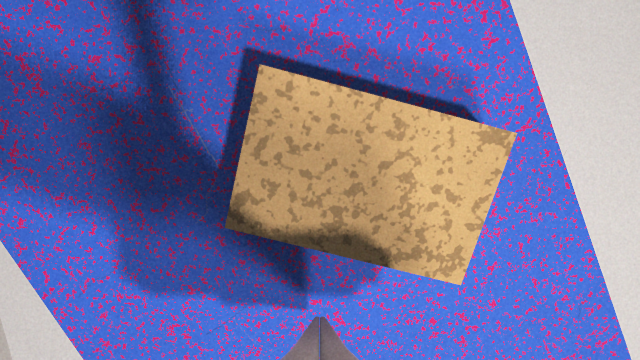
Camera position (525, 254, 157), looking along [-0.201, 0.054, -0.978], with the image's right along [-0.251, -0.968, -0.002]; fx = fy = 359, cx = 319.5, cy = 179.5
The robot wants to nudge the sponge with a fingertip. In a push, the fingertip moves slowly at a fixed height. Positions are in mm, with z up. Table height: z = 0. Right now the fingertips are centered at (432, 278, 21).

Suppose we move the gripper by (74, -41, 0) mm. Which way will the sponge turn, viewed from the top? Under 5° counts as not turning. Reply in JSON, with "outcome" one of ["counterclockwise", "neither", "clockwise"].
{"outcome": "neither"}

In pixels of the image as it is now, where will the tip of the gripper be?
(376, 140)

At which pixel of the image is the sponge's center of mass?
(362, 174)
